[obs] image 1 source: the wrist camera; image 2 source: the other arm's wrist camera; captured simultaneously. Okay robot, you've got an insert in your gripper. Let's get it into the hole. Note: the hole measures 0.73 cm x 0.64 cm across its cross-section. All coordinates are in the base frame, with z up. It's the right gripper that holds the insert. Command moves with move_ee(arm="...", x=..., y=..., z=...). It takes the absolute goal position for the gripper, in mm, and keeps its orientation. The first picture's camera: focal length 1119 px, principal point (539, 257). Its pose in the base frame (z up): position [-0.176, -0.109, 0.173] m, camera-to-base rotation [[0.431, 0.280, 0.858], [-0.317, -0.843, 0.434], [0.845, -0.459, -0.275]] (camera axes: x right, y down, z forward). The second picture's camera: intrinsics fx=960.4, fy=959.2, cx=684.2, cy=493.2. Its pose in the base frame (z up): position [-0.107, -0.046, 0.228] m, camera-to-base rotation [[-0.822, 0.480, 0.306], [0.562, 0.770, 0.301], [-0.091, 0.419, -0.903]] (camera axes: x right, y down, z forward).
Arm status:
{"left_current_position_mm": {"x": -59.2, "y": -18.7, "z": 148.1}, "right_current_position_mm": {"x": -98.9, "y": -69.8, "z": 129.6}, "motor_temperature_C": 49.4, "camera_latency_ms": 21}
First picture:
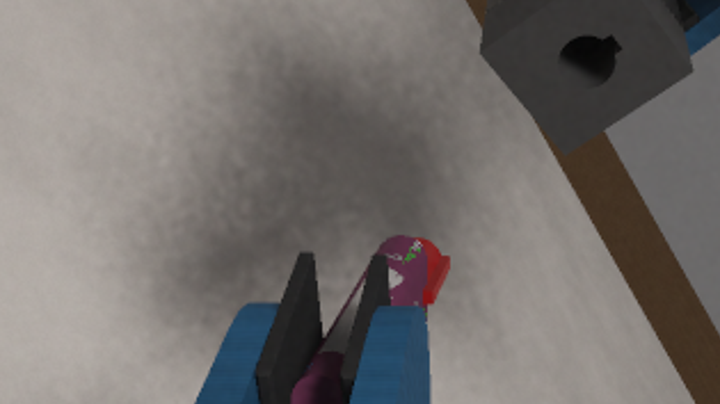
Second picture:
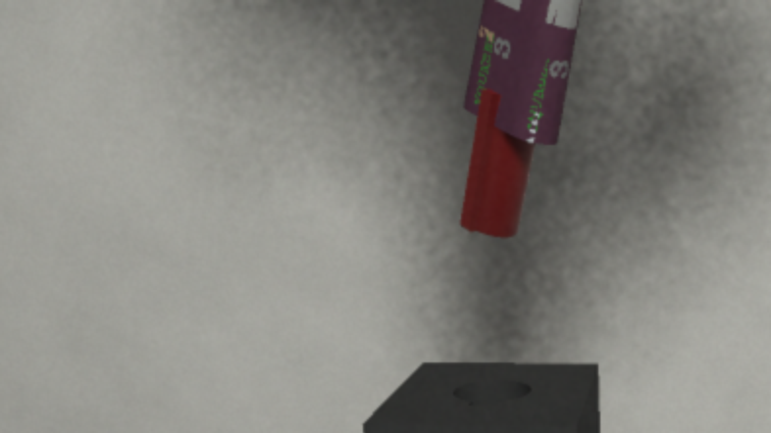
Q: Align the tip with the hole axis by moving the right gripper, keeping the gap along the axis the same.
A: move_ee(arm="right", x=-105.2, y=-66.7, z=156.5)
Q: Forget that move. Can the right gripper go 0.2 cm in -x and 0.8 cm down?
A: move_ee(arm="right", x=-100.9, y=-69.8, z=121.6)
